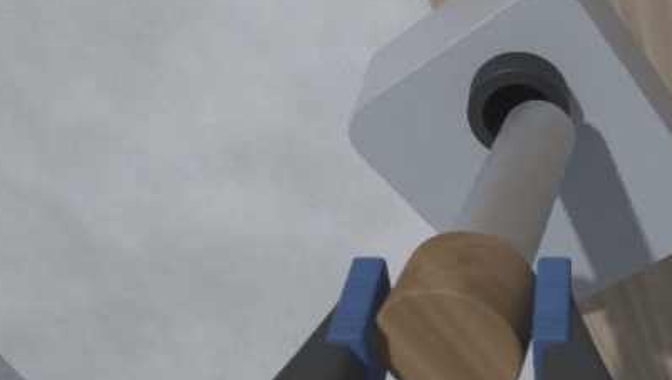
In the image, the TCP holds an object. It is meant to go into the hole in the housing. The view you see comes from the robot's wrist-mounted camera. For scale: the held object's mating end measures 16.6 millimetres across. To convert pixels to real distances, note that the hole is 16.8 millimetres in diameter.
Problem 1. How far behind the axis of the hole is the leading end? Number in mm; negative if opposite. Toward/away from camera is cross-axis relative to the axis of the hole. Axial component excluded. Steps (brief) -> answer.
Leading end at (540,132), hole at (518,116)
Gap along the axis ≈ 7.5 mm
Pushed straight in, it lands at (540,116)
Its miss has a component of 1.9 px toward the viewer
Scale that way ≈ 3.79 px/mm
Offset = 1.9 / 3.79 = 0.5 mm
=> -0.5

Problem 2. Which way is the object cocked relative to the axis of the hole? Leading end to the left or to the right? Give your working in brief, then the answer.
Leading end at (540,132)
50 mm back along its center line: (488,254)
If it were straight, that would be at (537,275)
The difference has a component of 49.1 px to the left
At about 5.46 px/mm, that's 49.1 / 5.46 = 9.0 mm
Its rear end leans asin(9.0 / 50) = 10° that way, so its leading end points to the right
=> right

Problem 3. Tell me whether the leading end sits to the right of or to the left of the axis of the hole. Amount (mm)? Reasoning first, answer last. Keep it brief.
Leading end at (540,132), hole at (518,116)
Gap along the axis ≈ 7.5 mm
Pushed straight in, it lands at (540,116)
Its miss has a component of 22.5 px to the right
Scale that way ≈ 4.29 px/mm
Offset = 22.5 / 4.29 = 5.2 mm
=> right, 5.2 mm

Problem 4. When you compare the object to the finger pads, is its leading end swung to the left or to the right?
right

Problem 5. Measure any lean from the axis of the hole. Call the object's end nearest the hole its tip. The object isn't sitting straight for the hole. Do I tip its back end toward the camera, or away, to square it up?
Away

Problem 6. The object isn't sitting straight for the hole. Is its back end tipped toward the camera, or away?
Toward
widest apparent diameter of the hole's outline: 72 px
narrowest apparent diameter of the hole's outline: 63 px
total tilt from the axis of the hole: 11°
